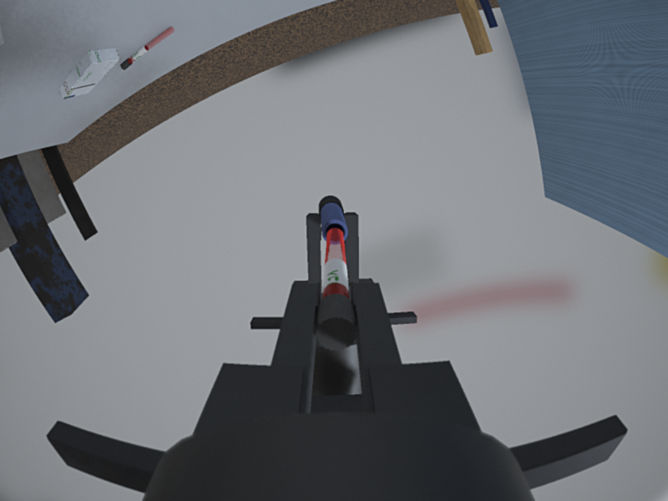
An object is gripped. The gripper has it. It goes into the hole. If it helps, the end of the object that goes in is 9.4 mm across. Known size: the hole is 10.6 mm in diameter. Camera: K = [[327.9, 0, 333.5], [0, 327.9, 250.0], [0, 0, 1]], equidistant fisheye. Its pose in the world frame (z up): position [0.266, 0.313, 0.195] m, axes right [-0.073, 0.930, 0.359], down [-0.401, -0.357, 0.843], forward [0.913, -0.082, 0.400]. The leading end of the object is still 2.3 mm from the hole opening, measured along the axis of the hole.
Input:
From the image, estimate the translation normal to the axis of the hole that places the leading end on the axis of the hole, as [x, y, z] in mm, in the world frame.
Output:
[0.1, 0.5, -1.2]
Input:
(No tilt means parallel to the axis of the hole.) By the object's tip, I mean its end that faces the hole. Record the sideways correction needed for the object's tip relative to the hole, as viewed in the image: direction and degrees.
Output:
Left, 2.7°
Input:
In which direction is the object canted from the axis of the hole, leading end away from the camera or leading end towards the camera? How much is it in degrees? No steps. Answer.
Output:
1.7° away
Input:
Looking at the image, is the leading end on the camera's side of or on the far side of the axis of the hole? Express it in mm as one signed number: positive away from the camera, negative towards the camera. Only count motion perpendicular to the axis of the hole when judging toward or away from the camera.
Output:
+1.3
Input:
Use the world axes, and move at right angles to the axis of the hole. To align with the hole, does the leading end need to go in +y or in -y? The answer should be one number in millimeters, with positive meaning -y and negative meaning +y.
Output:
-0.5
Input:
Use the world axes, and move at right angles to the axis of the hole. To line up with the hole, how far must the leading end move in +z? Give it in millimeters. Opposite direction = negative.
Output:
-1.2
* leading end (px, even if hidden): [335, 235]
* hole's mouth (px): [334, 232]
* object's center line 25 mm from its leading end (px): [335, 250]
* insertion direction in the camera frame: [-0.05, -0.35, 0.94]
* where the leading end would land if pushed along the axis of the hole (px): [334, 234]
